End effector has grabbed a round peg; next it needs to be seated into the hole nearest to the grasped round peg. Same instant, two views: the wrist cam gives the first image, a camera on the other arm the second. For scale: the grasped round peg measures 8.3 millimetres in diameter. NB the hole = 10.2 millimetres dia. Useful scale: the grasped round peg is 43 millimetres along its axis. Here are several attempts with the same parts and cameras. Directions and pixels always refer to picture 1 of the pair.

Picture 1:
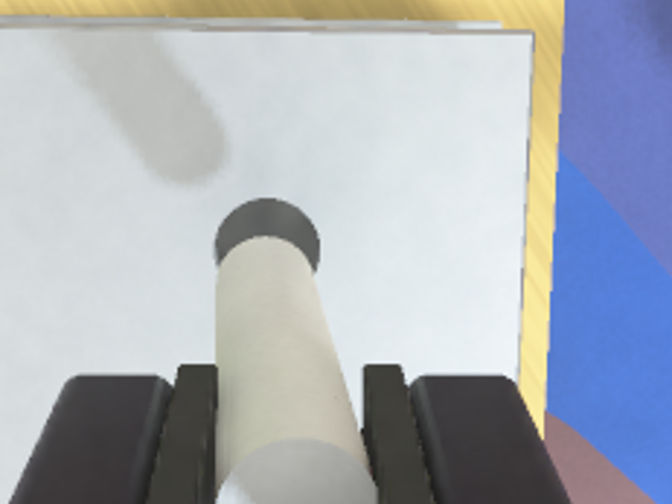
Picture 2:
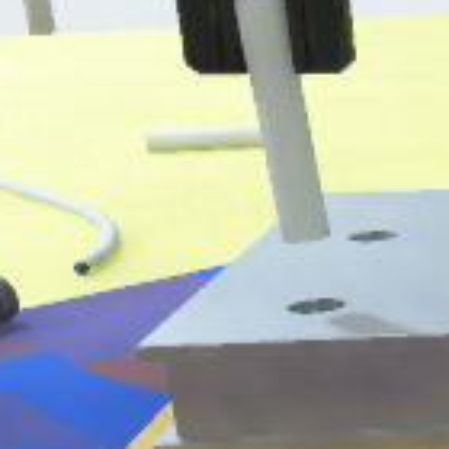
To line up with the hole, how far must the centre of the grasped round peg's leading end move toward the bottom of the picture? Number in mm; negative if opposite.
0.2
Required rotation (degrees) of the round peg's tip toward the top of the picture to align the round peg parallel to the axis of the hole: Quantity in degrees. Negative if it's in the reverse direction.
0
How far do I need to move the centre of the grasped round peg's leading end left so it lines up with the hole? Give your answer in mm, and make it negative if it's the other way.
0.1
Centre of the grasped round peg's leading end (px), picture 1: [265, 284]
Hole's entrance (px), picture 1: [267, 250]
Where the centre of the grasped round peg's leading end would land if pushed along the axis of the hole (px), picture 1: [267, 248]

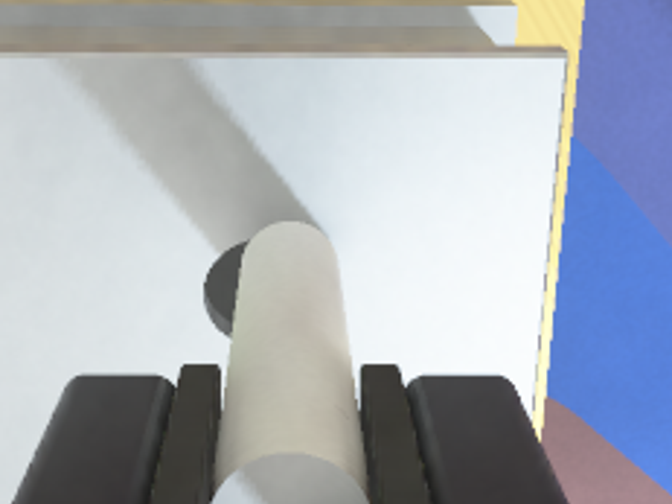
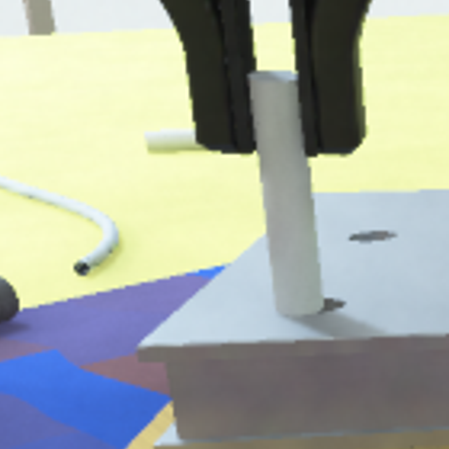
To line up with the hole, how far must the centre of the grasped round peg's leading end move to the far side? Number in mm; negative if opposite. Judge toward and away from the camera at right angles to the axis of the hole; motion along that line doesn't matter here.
2.4
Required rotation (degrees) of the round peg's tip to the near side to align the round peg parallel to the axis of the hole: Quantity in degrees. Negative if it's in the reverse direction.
8
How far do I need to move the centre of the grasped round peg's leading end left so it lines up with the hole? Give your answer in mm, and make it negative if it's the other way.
2.5
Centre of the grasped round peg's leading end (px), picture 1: [290, 268]
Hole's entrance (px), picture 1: [262, 293]
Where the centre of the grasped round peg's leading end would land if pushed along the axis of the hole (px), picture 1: [289, 265]

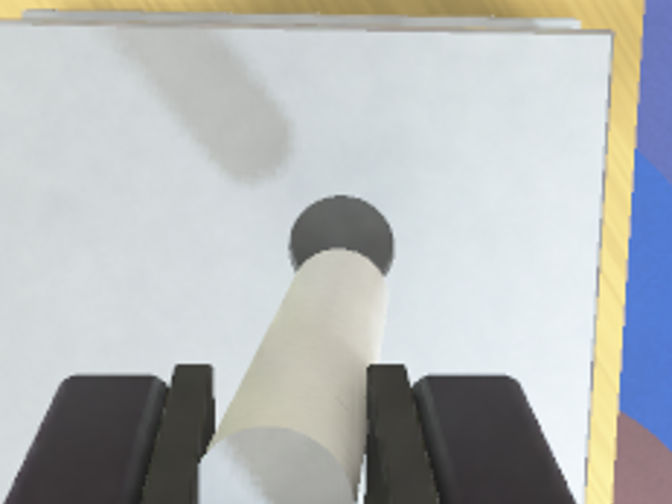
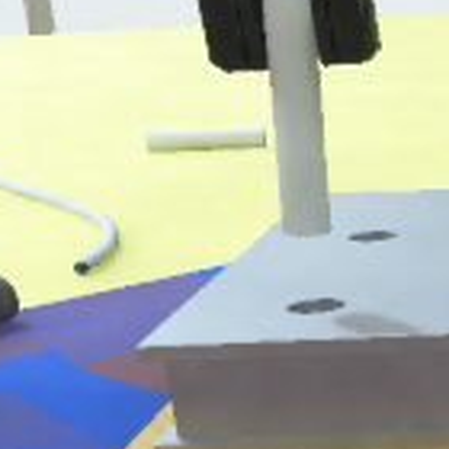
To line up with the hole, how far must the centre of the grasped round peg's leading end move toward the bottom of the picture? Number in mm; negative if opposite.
-0.8
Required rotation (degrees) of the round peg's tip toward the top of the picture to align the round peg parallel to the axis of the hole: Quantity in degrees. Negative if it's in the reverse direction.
2
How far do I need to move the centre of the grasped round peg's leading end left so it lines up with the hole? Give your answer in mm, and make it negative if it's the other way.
0.1
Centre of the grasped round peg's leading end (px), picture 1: [339, 297]
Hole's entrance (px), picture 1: [341, 247]
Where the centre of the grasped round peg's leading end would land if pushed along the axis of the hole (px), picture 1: [341, 255]

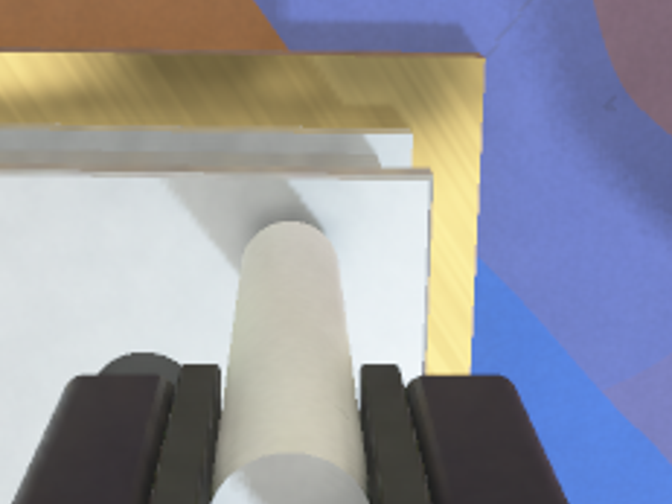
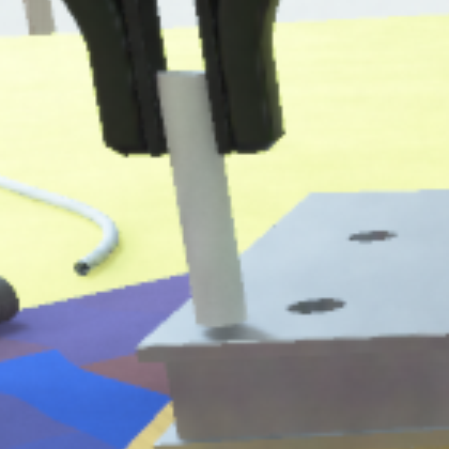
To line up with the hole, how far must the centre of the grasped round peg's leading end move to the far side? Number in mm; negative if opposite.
15.2
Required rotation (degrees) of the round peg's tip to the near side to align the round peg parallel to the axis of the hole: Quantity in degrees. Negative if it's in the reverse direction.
0
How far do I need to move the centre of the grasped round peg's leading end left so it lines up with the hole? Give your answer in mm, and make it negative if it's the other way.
10.4
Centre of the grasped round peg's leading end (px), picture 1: [290, 268]
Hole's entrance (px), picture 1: [144, 406]
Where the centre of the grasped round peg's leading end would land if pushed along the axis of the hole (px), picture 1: [290, 262]

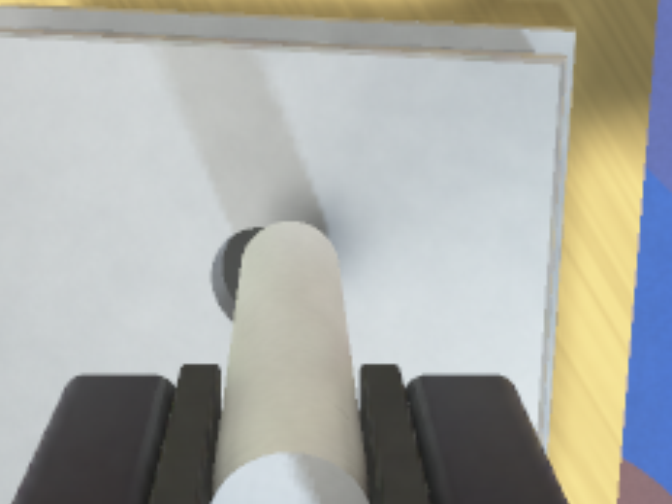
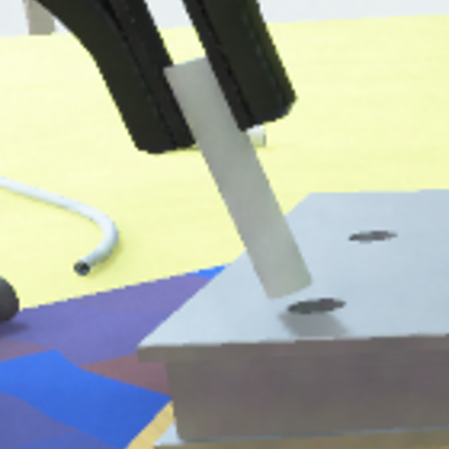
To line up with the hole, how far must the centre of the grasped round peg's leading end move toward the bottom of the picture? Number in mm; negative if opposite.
2.9
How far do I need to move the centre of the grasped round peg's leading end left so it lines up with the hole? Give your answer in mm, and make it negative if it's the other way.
3.4
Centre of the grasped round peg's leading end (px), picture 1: [290, 268]
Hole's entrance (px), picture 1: [265, 282]
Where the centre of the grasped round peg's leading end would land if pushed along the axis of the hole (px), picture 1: [302, 254]
